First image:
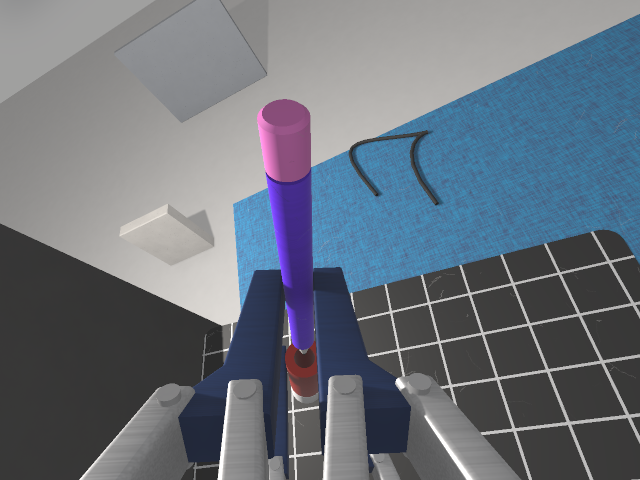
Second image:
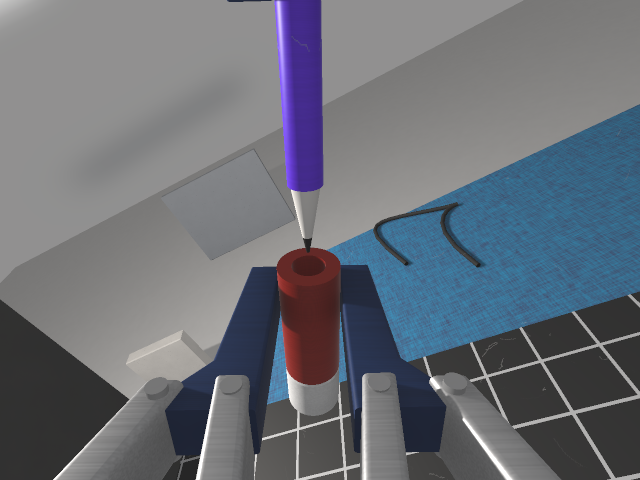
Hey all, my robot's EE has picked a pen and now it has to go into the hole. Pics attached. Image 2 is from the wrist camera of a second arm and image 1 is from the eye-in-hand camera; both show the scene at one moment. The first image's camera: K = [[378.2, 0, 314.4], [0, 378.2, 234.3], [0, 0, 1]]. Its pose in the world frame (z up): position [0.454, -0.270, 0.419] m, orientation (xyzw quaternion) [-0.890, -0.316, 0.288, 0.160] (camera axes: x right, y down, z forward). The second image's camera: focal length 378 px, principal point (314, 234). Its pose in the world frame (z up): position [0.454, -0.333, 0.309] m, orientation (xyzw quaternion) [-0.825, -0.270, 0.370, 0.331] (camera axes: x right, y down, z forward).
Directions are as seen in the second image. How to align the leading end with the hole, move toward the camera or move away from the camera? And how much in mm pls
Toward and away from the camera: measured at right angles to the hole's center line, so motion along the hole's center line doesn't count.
0.0 mm
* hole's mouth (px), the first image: (304, 357)
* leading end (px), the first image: (304, 354)
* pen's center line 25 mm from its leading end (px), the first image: (302, 336)
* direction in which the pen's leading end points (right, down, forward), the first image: [0.00, 0.57, 0.82]
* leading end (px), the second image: (308, 251)
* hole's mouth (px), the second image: (308, 265)
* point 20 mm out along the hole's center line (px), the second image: (306, 207)
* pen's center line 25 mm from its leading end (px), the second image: (304, 173)
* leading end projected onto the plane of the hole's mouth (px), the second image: (308, 265)
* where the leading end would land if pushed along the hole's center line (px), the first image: (304, 357)
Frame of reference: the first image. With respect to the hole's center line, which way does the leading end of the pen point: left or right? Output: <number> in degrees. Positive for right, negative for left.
0.0
